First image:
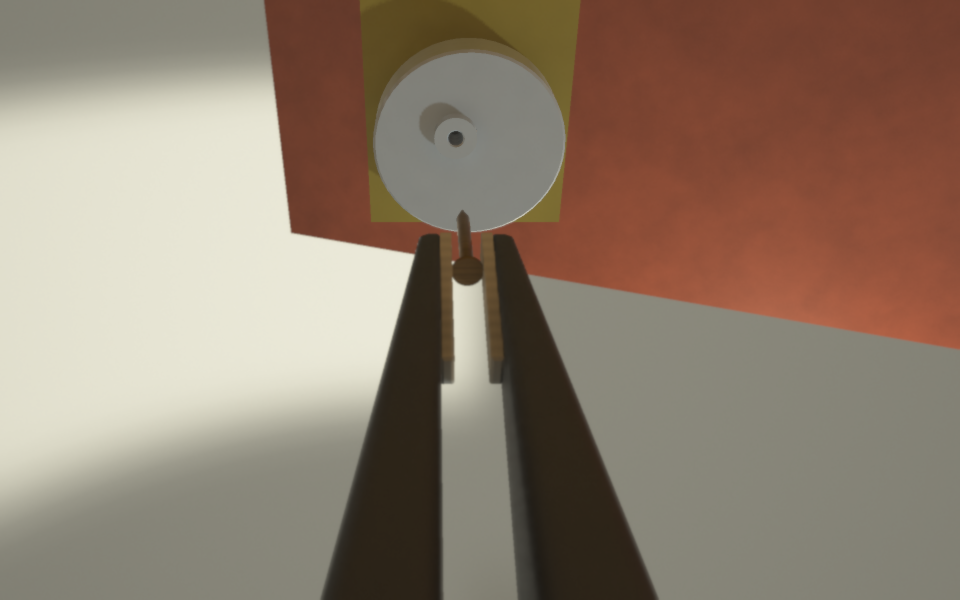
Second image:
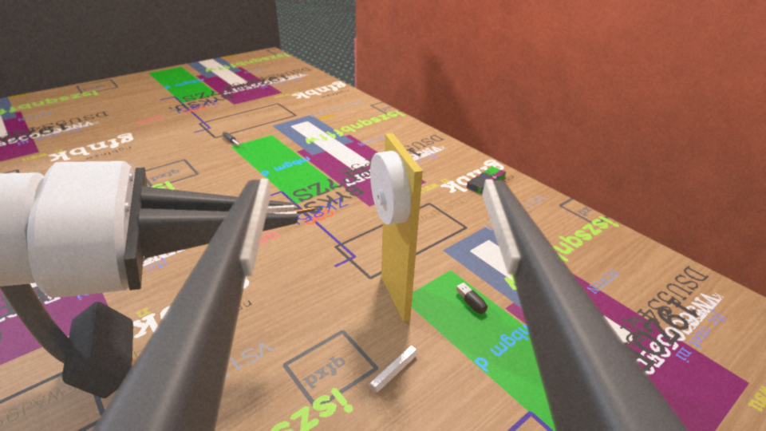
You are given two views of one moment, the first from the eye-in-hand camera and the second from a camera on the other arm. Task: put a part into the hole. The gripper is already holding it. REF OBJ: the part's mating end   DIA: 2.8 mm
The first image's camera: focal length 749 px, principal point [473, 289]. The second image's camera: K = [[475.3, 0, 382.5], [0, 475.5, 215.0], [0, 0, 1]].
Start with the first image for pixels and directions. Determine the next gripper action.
It's lined up and straight, so slide it straight in.
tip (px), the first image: [462, 210]
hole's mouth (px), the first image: [455, 138]
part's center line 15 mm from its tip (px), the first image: [465, 243]
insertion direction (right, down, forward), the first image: [-0.05, -0.53, 0.85]
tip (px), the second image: [318, 208]
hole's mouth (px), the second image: [378, 197]
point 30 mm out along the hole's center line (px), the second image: [338, 204]
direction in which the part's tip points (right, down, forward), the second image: [0.95, -0.17, 0.28]
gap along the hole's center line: 44.3 mm
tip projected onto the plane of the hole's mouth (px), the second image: [378, 198]
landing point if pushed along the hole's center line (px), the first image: [455, 137]
